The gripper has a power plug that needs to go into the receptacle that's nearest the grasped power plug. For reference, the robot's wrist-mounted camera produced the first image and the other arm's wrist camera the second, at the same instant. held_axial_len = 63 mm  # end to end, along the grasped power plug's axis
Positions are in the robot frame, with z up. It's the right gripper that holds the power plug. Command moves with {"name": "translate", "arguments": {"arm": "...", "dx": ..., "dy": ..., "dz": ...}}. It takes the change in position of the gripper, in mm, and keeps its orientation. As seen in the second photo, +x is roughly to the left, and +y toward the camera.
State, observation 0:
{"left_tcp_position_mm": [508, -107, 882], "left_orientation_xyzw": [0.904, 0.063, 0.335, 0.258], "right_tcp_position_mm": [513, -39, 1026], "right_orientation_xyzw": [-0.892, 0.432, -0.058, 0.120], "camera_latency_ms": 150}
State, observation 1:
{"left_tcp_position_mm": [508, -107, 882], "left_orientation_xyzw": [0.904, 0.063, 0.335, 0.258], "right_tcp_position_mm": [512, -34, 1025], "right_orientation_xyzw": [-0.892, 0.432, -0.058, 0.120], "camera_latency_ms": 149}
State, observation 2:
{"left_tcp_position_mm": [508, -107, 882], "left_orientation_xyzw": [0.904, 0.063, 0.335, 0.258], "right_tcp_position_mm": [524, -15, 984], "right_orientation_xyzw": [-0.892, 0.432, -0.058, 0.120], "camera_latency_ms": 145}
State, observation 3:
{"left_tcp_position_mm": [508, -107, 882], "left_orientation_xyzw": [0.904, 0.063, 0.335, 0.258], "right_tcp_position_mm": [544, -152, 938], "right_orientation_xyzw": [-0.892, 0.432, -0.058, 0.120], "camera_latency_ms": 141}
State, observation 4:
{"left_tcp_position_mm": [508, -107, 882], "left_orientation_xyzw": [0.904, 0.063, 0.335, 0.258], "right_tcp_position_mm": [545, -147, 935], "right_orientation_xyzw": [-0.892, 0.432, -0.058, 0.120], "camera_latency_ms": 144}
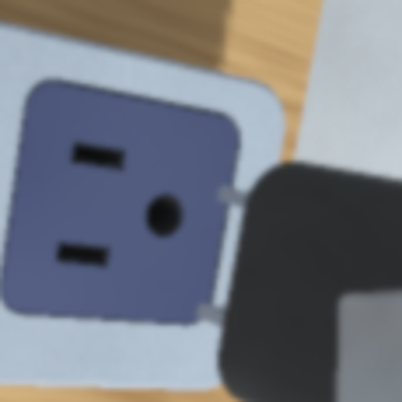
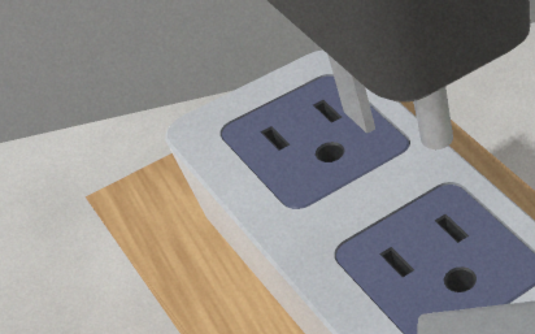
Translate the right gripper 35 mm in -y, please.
{"name": "translate", "arguments": {"arm": "right", "dx": 0, "dy": -35, "dz": 0}}
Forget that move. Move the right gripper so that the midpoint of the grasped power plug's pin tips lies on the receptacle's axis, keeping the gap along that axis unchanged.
{"name": "translate", "arguments": {"arm": "right", "dx": 0, "dy": 0, "dz": 0}}
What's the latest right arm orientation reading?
[-0.892, 0.432, -0.058, 0.120]
